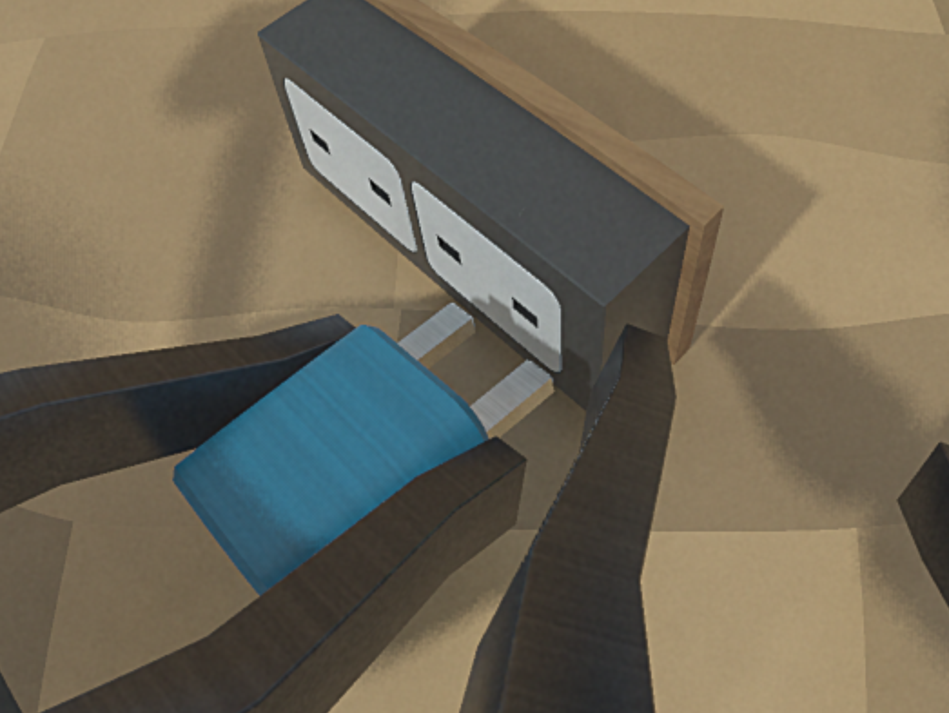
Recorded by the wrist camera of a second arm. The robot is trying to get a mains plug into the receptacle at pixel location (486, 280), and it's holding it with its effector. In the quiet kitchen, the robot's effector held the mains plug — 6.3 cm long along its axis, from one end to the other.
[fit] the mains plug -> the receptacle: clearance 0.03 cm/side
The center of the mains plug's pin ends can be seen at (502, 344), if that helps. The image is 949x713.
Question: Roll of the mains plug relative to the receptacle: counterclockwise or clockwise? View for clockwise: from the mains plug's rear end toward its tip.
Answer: counterclockwise
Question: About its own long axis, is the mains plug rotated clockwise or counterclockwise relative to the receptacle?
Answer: counterclockwise
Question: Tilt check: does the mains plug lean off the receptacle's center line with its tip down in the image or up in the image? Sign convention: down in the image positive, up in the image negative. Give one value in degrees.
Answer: 4
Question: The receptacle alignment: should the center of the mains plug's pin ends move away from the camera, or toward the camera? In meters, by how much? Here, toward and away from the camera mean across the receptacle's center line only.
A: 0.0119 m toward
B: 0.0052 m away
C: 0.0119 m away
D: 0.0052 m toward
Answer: C
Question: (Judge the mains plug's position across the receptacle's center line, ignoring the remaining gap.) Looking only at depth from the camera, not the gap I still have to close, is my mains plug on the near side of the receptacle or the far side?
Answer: It's on the near side.
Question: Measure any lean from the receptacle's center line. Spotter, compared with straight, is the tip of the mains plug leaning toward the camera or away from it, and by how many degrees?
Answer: Away from the camera, 3°
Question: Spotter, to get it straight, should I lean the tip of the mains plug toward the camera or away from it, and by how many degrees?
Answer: Toward the camera, 3°
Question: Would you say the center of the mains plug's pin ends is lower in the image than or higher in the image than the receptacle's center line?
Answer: lower
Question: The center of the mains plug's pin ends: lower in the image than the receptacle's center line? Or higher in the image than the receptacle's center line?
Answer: lower
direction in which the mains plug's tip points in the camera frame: [0.71, -0.57, 0.42]
